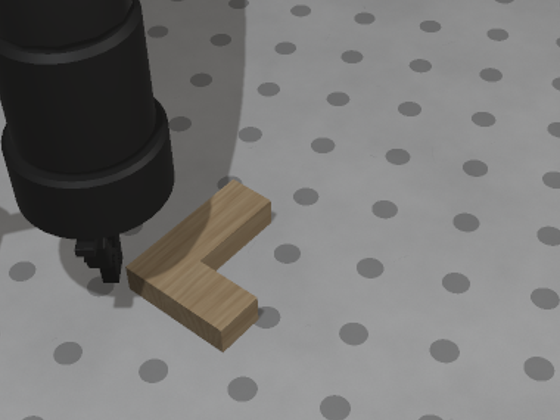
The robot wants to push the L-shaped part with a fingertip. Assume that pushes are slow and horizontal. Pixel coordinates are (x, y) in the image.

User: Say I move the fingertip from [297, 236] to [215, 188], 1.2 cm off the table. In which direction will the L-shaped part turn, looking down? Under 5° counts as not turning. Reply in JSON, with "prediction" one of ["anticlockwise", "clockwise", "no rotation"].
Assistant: {"prediction": "anticlockwise"}
